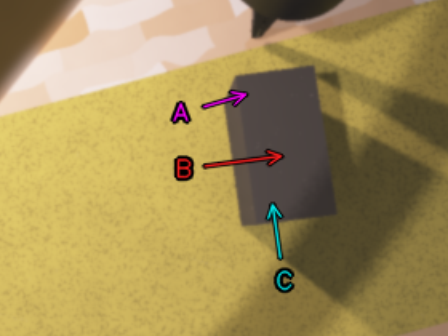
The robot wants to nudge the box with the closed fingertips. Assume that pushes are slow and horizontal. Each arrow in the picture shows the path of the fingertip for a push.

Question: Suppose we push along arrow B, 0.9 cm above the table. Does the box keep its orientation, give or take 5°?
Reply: Yes
